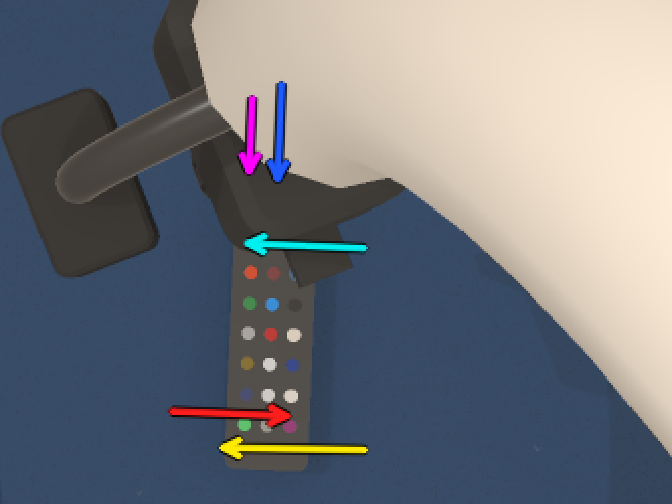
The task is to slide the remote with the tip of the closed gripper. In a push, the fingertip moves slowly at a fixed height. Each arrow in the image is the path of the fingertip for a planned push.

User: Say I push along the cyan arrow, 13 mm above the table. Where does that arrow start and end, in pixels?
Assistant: From (364, 248) to (248, 243)

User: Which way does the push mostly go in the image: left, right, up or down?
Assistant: left

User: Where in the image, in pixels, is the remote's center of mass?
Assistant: (272, 311)

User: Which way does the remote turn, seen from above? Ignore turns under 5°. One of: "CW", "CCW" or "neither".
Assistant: CCW
